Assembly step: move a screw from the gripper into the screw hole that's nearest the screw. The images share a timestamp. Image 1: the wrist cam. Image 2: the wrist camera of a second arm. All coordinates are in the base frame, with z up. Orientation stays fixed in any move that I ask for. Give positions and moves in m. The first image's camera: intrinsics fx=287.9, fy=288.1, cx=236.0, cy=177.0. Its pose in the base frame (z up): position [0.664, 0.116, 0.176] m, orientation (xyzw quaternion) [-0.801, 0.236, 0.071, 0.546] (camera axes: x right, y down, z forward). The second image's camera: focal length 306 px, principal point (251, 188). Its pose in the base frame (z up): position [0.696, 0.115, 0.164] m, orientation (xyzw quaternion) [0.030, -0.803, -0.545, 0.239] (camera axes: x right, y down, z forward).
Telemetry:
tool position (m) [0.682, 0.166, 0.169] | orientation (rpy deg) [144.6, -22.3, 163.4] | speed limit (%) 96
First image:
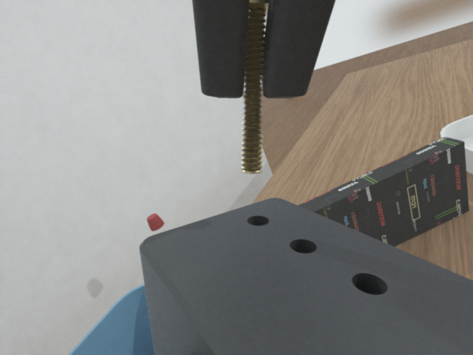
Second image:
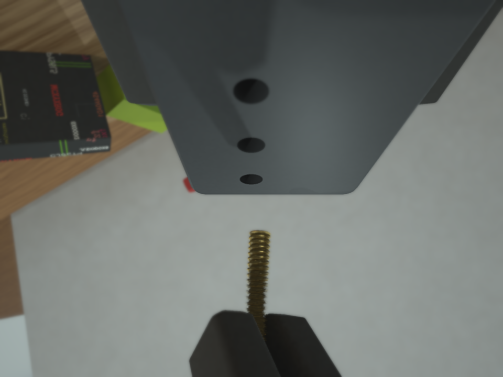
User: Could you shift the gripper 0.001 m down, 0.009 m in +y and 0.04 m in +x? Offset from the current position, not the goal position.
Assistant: [0.040, 0.009, -0.001]

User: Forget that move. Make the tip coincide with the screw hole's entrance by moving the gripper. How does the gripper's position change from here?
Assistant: [-0.002, 0.000, -0.010]
